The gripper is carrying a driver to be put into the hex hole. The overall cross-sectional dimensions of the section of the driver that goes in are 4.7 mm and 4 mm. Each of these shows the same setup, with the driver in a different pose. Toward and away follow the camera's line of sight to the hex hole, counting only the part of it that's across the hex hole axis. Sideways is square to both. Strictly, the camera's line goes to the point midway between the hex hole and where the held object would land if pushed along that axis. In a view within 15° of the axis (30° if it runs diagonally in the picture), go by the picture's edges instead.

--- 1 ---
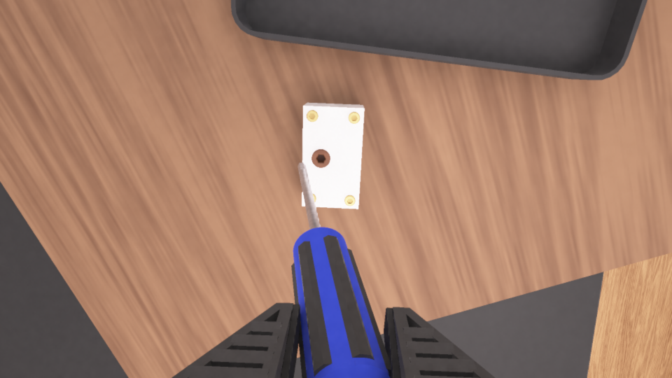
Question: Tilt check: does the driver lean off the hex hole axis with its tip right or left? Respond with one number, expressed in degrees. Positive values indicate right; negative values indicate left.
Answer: -12
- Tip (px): (301, 165)
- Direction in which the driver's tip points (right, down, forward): [-0.16, -0.44, 0.88]

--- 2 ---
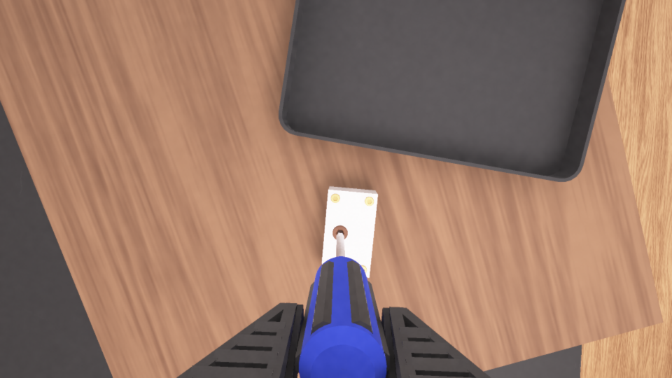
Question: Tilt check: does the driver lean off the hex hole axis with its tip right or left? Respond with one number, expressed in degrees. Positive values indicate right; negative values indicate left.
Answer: -1
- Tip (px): (340, 236)
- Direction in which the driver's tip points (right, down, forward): [0.01, -0.09, 1.00]

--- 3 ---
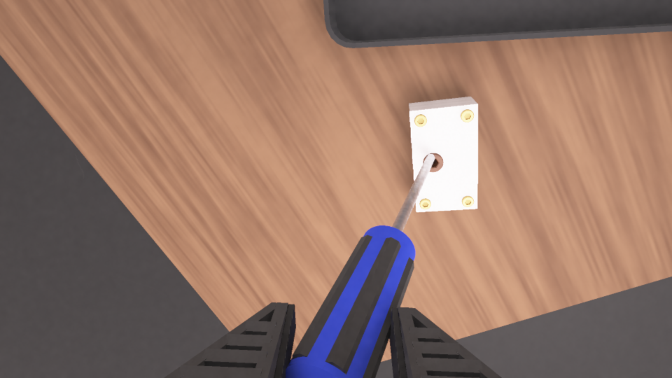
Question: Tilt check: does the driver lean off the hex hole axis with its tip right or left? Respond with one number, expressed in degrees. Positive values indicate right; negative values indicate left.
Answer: 16
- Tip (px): (430, 157)
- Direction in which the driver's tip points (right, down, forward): [0.39, -0.48, 0.79]

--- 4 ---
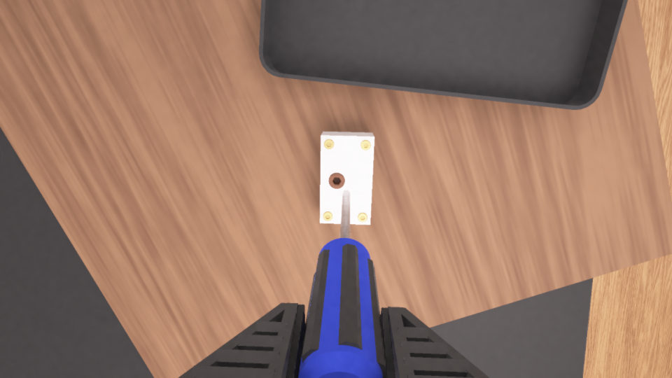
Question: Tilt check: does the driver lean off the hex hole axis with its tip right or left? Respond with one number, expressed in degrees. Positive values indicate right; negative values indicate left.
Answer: 0
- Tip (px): (346, 193)
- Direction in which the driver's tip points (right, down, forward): [0.04, -0.31, 0.95]

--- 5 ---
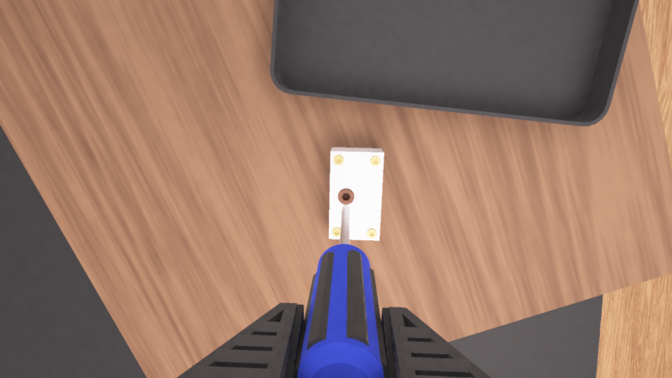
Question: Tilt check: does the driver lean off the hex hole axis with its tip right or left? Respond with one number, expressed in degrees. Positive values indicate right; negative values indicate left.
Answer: 0
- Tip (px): (345, 207)
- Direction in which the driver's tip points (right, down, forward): [0.03, -0.24, 0.97]

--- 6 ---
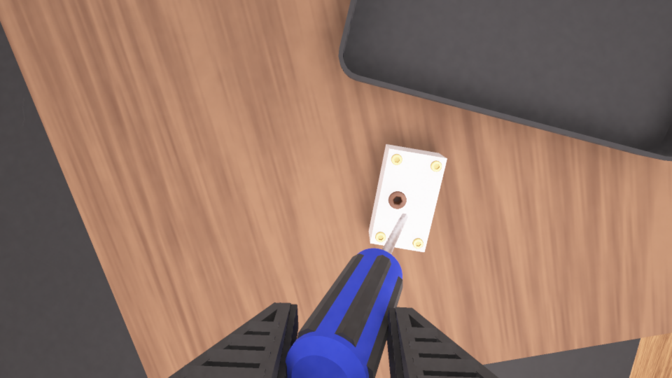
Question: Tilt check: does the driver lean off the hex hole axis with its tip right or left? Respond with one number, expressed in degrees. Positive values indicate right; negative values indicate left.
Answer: 13
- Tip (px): (404, 216)
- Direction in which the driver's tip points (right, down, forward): [0.30, -0.20, 0.93]

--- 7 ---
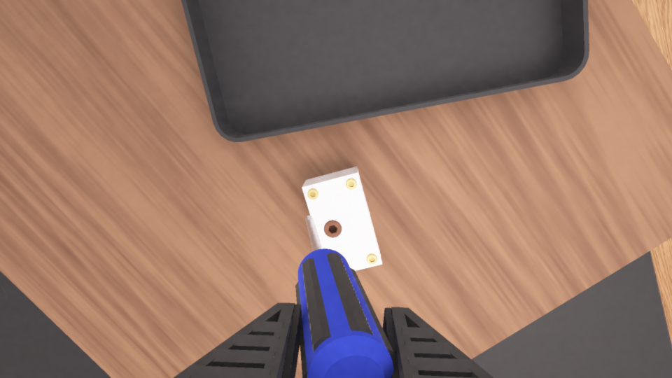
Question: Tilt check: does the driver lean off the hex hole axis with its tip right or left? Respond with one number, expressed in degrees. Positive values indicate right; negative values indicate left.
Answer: -9
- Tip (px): (309, 218)
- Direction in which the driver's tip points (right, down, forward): [-0.14, -0.18, 0.97]
